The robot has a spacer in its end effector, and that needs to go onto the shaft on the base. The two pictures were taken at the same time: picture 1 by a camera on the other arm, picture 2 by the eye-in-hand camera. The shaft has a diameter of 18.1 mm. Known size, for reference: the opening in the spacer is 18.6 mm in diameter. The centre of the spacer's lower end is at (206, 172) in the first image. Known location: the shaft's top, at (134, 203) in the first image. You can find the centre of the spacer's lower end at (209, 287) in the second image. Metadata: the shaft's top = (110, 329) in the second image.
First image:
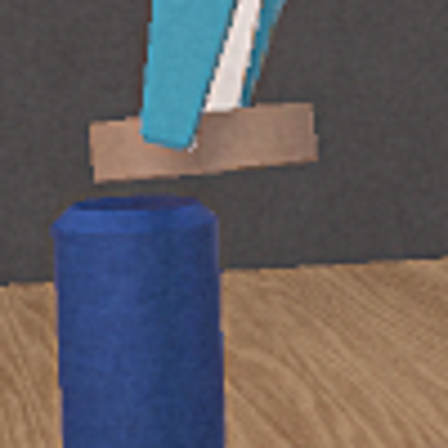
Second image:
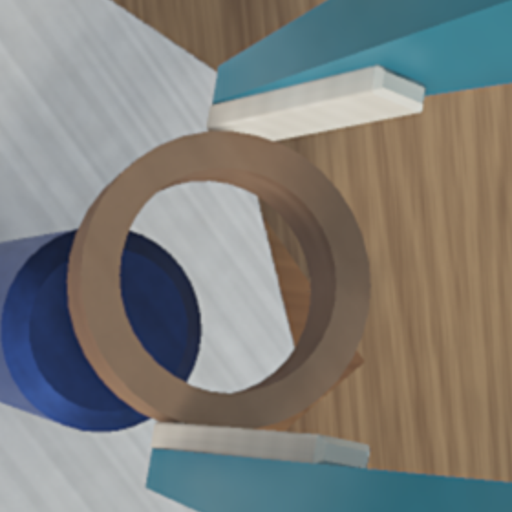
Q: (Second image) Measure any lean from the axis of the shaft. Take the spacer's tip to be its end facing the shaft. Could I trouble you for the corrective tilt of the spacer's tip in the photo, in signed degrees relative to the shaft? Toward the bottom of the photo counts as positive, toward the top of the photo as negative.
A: -6°
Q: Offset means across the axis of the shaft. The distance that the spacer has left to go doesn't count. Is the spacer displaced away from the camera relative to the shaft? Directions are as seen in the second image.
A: Yes
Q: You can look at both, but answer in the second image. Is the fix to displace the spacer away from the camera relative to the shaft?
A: No
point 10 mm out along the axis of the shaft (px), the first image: (131, 111)
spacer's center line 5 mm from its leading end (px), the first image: (201, 127)
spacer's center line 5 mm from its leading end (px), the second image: (225, 281)
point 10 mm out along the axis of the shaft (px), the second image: (143, 332)
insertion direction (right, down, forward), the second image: [-0.36, -0.02, 0.93]
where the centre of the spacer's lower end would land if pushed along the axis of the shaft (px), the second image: (199, 287)
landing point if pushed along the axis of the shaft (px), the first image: (207, 196)
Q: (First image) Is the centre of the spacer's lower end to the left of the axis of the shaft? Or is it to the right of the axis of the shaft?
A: right
